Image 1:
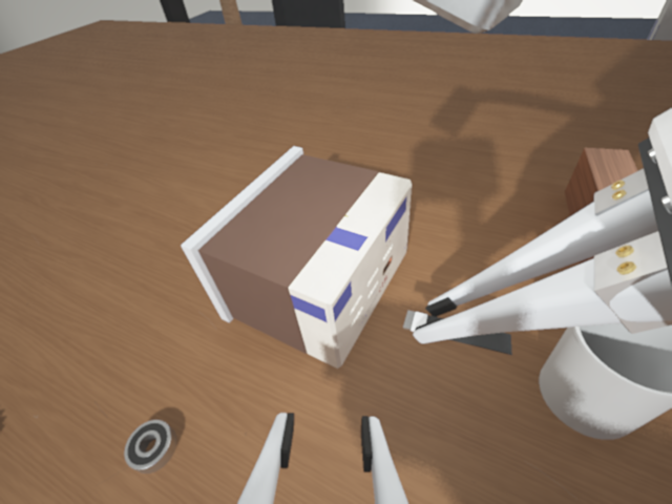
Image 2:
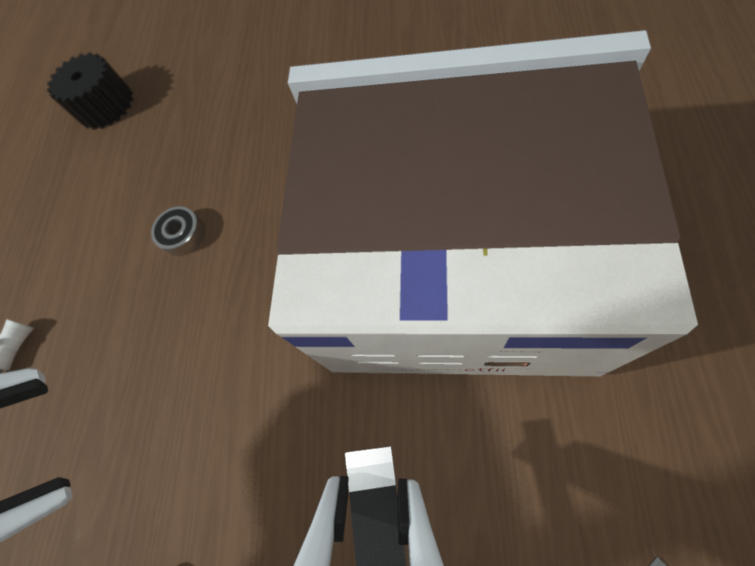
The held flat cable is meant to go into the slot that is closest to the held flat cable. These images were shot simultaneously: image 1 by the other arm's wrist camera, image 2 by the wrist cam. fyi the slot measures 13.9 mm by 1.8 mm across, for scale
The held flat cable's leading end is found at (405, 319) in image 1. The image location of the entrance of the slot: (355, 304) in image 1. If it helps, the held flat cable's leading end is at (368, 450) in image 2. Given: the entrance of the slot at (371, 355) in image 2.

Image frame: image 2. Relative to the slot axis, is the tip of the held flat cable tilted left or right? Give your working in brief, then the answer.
Tip at (368, 450)
20 mm back along its center line: (377, 529)
If it were straight, that would be at (364, 529)
The difference has a component of 12.6 px right
At about 3.71 px/mm, that's 12.6 / 3.71 = 3.4 mm
Its rear end leans asin(3.4 / 20) = 10° that way, so its tip points left
Answer: Left
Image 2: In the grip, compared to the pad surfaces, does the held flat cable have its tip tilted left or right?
Left
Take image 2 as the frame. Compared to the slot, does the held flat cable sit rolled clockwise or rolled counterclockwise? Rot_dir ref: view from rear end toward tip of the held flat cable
Clockwise
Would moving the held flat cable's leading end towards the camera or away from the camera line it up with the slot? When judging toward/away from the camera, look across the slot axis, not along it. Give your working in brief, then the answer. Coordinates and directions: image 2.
Image 2: tip at (368, 450), slot at (371, 355)
Image 1: tip at (405, 319), slot at (355, 304)
Let g be the gap along the axis, d the offset away from image 2's camera, and s the offset to the right in image 2
s ≈ 0.1 mm
In image 2 it looks 26.7 mm out along the axis: 0.98 g + 0.2 d = 26.7
In image 1 it looks -2.4 mm across the axis (down is positive): 0.66 d - 0.75 s = -2.4
Solving: g = 28.0 mm, d = -3.5 mm
Answer: Away
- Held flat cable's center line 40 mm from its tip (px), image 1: (489, 339)
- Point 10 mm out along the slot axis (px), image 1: (372, 311)
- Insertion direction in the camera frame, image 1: [-0.86, -0.30, 0.41]
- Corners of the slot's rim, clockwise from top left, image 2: (350, 354), (393, 355), (393, 356), (351, 355)
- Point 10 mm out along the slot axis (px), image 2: (370, 387)
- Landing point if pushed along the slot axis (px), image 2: (372, 353)
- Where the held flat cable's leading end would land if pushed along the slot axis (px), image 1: (356, 299)
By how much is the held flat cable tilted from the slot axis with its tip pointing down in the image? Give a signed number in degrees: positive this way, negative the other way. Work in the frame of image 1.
+8
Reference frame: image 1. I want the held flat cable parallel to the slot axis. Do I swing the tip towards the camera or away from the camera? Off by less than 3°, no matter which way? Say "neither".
Away
